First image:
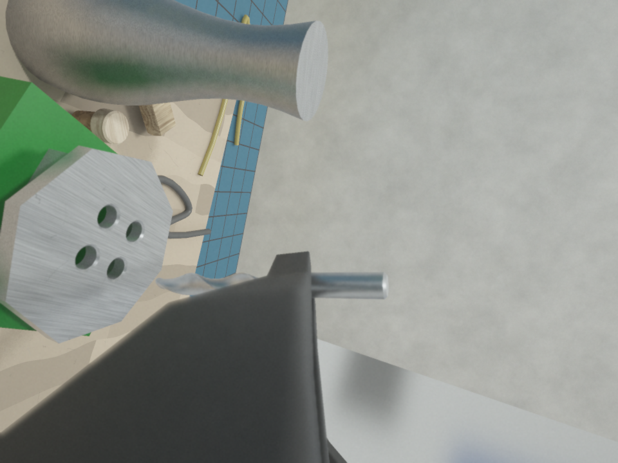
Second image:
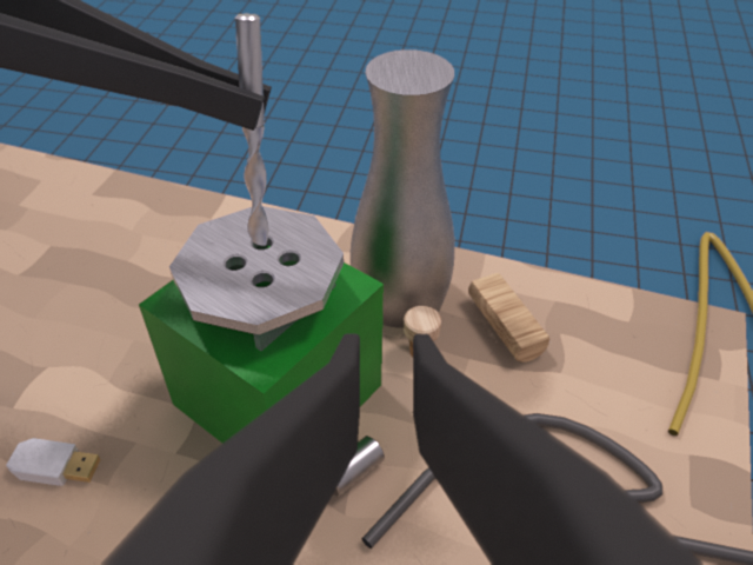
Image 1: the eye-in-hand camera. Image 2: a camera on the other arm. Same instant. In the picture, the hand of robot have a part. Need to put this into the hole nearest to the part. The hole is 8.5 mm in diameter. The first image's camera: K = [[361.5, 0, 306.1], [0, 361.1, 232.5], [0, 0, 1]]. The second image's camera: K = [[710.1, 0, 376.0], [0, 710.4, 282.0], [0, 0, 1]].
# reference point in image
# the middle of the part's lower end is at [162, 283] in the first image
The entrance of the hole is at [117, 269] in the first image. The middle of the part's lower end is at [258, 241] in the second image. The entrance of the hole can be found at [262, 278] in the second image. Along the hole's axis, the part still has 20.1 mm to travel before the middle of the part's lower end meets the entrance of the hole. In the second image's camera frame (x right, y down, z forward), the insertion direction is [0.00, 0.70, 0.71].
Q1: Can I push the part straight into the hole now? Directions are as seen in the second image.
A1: No. Swing the part's back end 5° left and 16° toward the camera, pivoting on its leading end. Move the part 0.7 mm left. Then slide it straight in.
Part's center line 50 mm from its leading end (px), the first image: [289, 284]
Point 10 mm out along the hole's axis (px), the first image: [138, 276]
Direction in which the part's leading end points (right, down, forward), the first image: [-0.95, 0.04, 0.32]
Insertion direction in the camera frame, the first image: [-0.93, -0.25, 0.25]
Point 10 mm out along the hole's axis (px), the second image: [259, 260]
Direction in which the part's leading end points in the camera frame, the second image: [-0.04, 0.88, 0.48]
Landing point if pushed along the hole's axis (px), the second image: [264, 279]
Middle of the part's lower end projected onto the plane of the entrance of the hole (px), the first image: [118, 268]
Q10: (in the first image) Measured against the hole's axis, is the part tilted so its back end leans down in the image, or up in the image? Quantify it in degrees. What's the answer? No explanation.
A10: Up, 14°
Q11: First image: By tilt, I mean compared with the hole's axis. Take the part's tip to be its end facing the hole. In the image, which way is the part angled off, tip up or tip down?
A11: Tip down
